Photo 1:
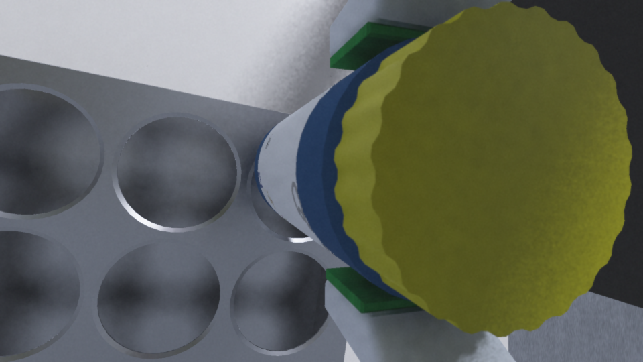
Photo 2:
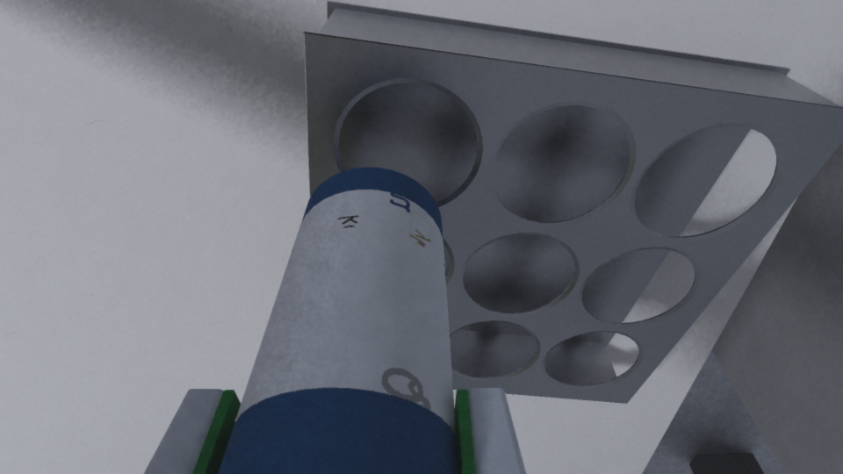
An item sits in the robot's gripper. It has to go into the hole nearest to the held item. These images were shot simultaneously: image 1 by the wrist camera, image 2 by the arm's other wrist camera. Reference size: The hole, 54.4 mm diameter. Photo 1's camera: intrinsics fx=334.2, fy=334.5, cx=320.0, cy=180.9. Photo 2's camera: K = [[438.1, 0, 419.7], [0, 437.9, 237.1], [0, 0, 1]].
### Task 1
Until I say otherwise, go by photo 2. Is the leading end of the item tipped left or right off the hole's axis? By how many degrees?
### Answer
1° left
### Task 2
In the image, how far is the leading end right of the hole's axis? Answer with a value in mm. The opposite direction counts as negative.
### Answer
-9.4
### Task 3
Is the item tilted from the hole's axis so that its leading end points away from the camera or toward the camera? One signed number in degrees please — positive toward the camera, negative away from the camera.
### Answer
0
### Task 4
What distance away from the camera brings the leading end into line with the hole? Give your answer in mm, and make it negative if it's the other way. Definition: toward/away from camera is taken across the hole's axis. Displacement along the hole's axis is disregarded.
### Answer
-8.3
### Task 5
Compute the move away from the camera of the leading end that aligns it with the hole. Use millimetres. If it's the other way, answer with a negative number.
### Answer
-8.3
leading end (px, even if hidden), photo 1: (306, 168)
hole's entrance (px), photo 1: (301, 188)
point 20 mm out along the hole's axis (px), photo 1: (311, 190)
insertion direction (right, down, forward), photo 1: [-0.31, -0.03, 0.95]
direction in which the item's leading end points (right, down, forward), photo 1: [-0.30, -0.04, 0.95]
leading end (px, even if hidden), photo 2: (374, 222)
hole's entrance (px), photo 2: (408, 152)
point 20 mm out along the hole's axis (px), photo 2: (406, 180)
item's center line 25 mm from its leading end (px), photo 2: (368, 274)
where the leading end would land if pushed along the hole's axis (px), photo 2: (382, 168)
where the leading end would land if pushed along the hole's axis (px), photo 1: (288, 169)
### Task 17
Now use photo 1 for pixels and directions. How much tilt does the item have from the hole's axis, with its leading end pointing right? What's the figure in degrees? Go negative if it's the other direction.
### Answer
0
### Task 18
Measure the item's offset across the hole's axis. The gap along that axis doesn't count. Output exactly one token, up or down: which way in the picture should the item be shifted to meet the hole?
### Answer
down
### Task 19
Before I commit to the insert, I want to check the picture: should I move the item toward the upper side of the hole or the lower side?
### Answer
Move it toward the lower side in the picture.
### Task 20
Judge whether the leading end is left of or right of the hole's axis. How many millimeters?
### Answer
6.9 mm left
